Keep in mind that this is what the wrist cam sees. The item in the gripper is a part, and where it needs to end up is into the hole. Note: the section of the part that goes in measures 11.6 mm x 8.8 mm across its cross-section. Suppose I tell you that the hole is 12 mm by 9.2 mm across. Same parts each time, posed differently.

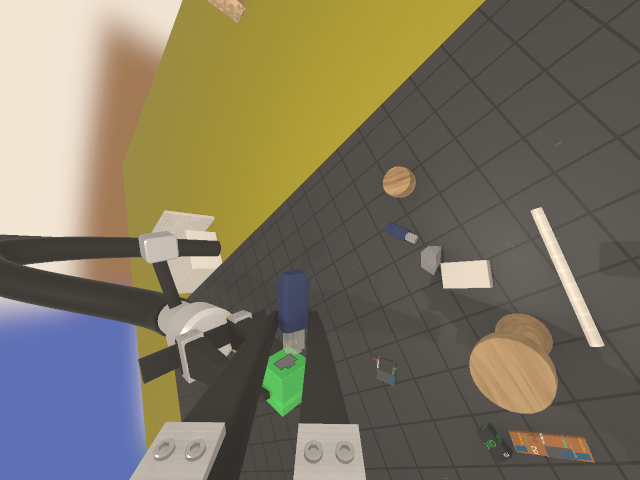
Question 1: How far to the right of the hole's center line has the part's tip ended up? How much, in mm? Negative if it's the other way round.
5.2
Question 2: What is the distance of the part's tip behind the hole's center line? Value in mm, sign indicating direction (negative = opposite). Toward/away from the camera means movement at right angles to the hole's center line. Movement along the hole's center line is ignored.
4.0
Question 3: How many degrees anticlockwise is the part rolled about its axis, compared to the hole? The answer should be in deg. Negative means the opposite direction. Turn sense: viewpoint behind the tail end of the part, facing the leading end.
-15.2
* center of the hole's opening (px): [285, 361]

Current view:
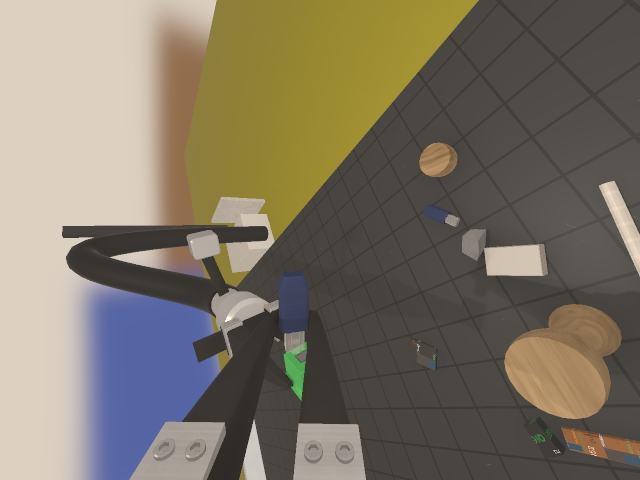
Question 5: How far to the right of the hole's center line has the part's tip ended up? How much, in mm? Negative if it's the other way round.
-6.7
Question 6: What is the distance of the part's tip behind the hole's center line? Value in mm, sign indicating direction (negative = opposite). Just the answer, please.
-6.2
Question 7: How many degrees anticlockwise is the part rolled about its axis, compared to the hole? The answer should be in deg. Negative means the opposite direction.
-21.0
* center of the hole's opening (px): [305, 354]

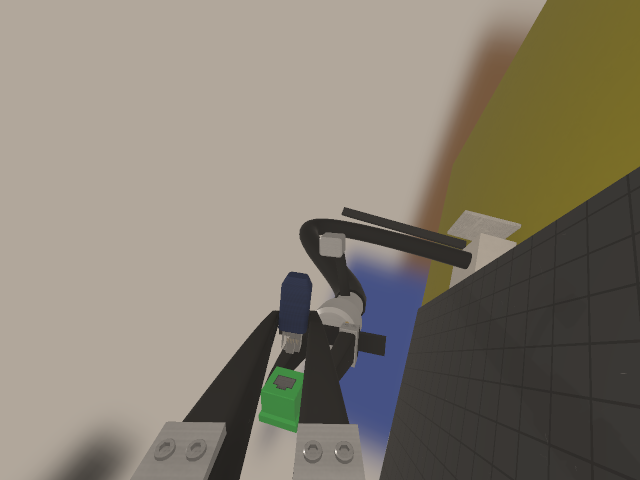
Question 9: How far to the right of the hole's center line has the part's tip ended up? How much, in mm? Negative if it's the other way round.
4.6
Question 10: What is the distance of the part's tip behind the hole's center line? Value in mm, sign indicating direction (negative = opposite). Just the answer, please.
4.7
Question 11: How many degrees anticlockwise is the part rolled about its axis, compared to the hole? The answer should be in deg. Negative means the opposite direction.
11.2
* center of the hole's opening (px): [284, 381]

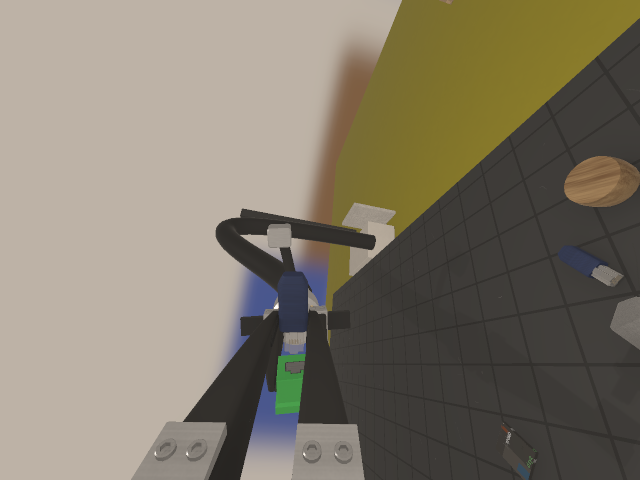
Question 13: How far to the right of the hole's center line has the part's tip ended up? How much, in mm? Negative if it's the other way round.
-0.1
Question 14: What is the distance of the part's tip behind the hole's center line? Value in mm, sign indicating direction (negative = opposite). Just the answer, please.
4.5
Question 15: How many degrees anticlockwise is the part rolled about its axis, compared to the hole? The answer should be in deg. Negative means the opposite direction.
-4.2
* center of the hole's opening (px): [295, 366]

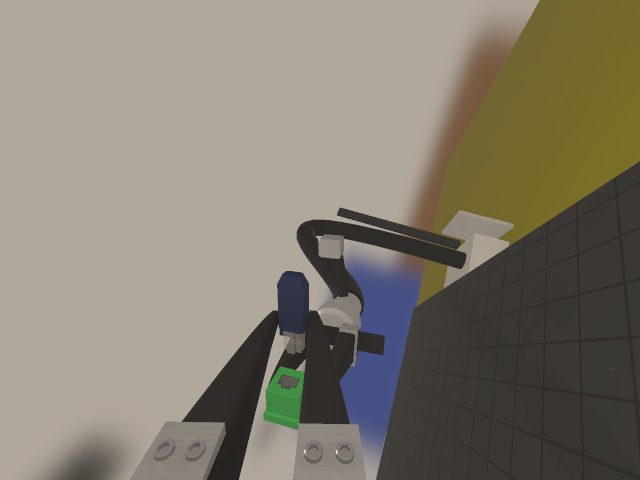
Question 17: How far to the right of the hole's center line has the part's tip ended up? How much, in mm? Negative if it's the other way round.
4.1
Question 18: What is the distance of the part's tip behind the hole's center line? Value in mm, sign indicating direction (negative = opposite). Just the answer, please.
0.1
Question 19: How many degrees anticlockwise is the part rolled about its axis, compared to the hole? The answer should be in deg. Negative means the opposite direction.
-2.4
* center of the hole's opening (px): [288, 381]

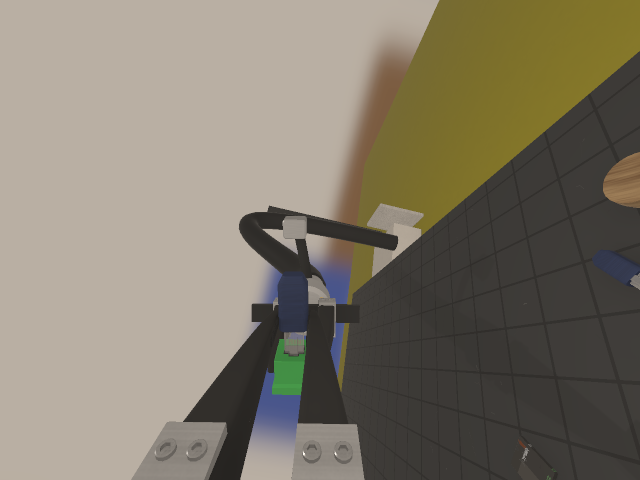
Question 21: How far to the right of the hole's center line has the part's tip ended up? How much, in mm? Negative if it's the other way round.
0.0
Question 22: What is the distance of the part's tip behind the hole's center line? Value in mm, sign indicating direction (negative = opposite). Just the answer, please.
0.0
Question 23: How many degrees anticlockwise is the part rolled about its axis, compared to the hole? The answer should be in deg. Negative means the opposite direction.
0.0
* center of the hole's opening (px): [294, 349]

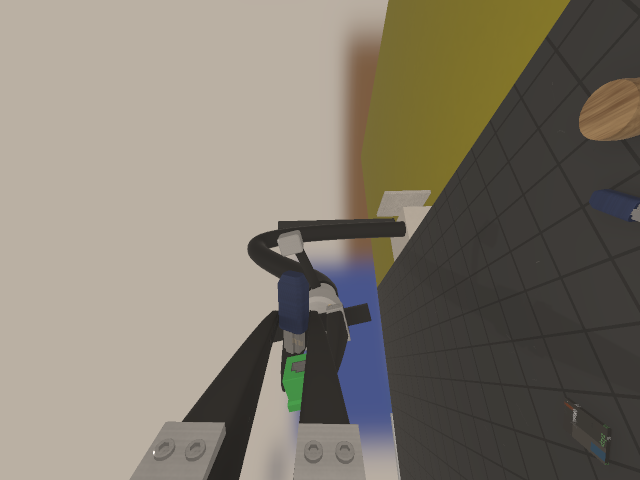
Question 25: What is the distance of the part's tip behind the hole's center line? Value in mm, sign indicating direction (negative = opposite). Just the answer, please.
-3.1
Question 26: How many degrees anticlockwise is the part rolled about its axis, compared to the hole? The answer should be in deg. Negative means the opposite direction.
-28.2
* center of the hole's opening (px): [300, 365]

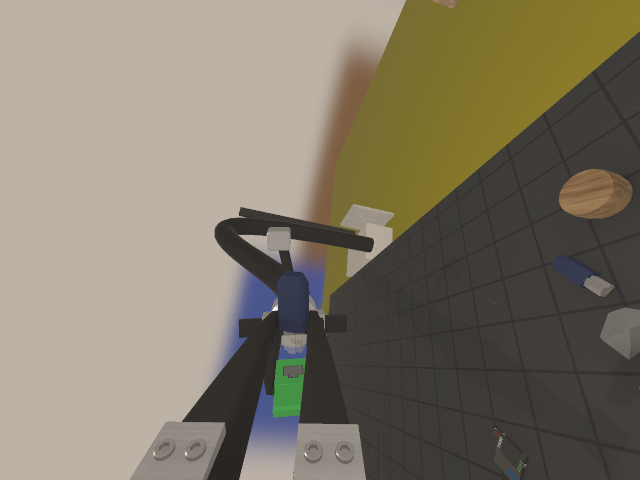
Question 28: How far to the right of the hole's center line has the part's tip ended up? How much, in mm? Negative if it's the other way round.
1.2
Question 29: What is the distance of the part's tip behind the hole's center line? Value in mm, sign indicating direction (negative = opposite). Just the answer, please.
2.0
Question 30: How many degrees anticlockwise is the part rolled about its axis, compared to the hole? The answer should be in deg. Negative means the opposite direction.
-20.6
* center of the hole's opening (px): [293, 370]
